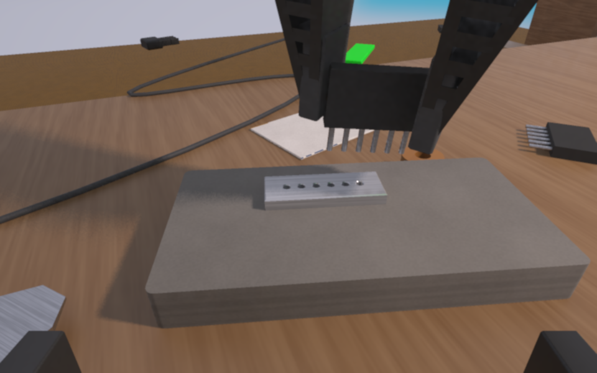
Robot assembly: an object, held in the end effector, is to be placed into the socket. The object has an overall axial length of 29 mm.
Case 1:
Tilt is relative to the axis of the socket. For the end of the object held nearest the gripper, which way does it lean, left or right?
right
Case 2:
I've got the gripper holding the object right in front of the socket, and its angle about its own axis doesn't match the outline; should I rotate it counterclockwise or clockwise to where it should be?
Rotate it 3° counterclockwise.
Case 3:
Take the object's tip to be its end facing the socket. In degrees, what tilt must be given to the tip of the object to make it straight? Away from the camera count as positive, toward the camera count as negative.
-4°
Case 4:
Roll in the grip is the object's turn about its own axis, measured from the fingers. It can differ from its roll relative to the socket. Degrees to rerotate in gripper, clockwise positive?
+28°
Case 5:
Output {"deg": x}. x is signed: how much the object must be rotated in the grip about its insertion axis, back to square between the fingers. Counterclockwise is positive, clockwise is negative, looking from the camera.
{"deg": -28}
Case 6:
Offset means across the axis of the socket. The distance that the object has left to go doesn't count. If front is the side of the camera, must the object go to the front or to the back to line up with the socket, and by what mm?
To the front, 9.7 mm.
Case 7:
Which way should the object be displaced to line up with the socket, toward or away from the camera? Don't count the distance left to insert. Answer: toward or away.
toward
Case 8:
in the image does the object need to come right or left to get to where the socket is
left
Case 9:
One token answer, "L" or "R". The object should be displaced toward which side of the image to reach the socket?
L
